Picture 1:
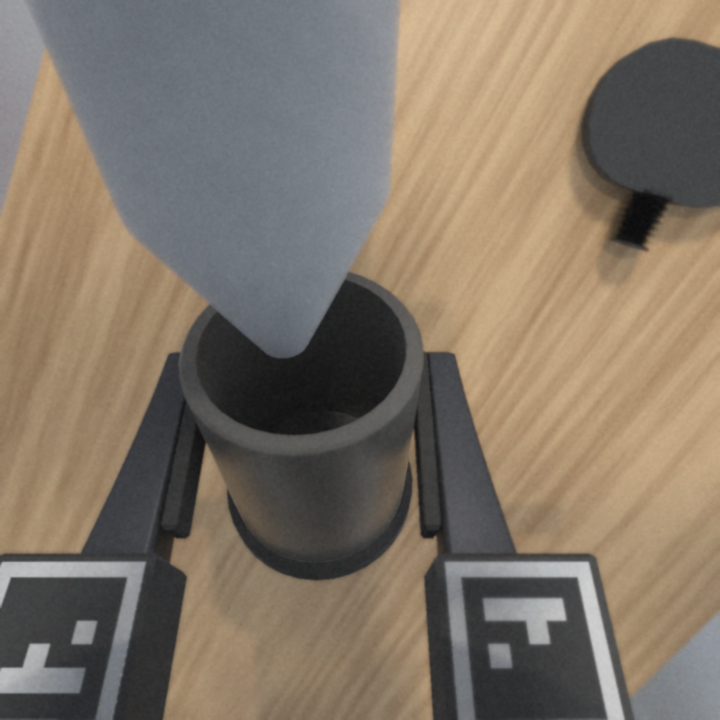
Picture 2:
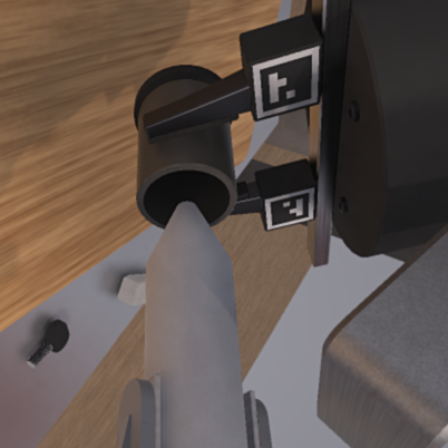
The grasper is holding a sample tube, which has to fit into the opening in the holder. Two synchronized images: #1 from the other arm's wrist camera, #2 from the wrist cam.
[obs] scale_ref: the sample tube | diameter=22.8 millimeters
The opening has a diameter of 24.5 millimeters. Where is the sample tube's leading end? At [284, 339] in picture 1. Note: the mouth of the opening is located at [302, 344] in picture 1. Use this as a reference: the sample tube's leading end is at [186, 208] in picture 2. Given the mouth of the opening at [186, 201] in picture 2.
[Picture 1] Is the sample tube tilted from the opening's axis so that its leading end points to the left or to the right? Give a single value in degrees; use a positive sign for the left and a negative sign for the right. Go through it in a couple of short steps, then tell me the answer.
Leading end at [284, 339]
30 mm back along its center line: [235, 60]
If it were straight, that would be at [235, 60]
The difference has a component of 0.0 px to the right
At about 14.3 px/mm, that's 0.0 / 14.3 = 0.0 mm
Its tail end leans asin(0.0 / 30) = 0° that way
=> 0

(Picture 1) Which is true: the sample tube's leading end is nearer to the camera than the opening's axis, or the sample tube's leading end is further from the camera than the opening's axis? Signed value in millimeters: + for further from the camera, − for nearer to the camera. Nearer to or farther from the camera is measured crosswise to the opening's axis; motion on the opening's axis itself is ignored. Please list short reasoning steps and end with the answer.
Picture 1: leading end at [284, 339], opening at [302, 344]
Picture 2: leading end at [186, 208], opening at [186, 201]
Let g be the gap along the axis, d the offset away from picture 1's camera, and s the offset to the right in picture 1
s ≈ -1.9 mm
In picture 1 it looks 0.9 mm out along the axis: 0.66 g + 0.75 d + 0.02 s = 0.9
In picture 2 it looks 0.0 mm across the axis (right is positive): -0.93 d - 0.36 s = 0.0
Solving: g = 0.6 mm, d = 0.7 mm
=> 0.7

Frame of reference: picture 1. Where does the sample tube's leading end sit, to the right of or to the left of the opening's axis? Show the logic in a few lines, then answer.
Leading end at [284, 339], opening at [302, 344]
Gap along the axis ≈ 0.6 mm
Pushed straight in, it lands at [285, 342]
Its miss has a component of 16.6 px to the left
Scale that way ≈ 8.59 px/mm
Offset = 16.6 / 8.59 = 1.9 mm
=> Left
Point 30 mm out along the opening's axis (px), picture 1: [265, 70]
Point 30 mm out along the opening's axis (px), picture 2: [189, 292]
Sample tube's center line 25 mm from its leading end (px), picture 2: [189, 282]
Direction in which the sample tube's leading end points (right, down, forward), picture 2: [0.00, -0.88, 0.48]
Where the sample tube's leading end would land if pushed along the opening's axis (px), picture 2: [186, 206]
